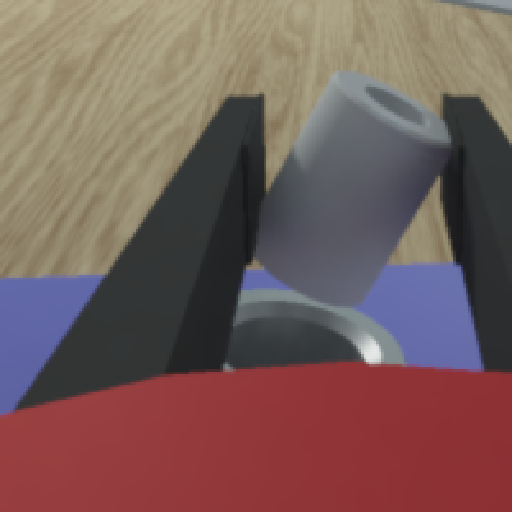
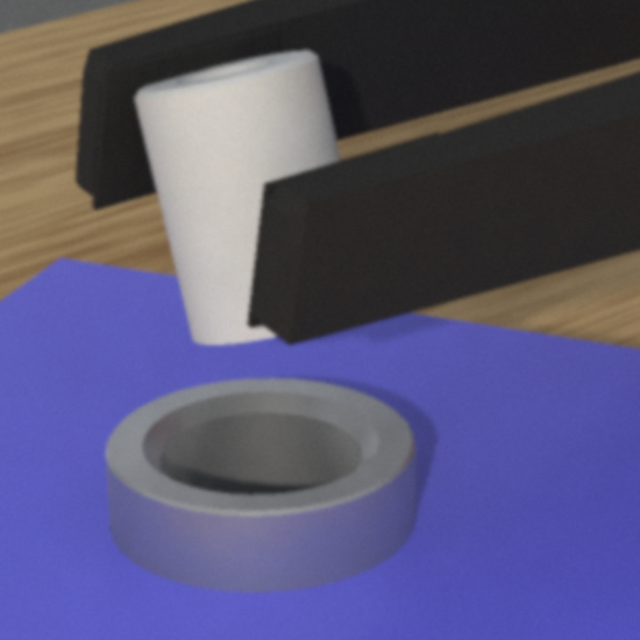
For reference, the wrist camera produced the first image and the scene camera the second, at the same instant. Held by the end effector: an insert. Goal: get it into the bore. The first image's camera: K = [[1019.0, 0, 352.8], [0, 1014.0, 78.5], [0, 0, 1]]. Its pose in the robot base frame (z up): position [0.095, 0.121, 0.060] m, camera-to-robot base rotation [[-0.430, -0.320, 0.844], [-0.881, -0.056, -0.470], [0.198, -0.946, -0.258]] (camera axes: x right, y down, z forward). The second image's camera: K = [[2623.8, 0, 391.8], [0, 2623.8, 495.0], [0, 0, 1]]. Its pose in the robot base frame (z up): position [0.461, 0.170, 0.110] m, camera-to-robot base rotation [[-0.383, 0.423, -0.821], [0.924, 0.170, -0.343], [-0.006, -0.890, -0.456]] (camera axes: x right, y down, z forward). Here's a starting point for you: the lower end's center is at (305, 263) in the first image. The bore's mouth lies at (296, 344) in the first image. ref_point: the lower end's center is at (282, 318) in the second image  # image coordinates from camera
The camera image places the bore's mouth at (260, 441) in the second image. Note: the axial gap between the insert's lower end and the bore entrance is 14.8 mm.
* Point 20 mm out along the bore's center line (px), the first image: (321, 227)
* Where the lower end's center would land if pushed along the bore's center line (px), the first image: (287, 351)
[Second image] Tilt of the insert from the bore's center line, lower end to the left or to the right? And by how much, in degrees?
11° right
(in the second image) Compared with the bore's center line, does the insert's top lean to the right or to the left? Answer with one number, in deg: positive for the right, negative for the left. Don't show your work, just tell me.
-11
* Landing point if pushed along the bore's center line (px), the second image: (285, 438)
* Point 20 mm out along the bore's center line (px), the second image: (255, 278)
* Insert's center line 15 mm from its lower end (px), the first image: (354, 180)
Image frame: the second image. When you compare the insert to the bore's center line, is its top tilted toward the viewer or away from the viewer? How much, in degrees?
13° away
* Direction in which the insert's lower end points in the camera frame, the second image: [0.21, 0.95, 0.25]
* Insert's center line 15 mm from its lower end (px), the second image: (251, 187)
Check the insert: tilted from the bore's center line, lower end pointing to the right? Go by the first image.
No
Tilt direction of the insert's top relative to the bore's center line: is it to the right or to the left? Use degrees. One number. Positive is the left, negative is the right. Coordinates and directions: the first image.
-17
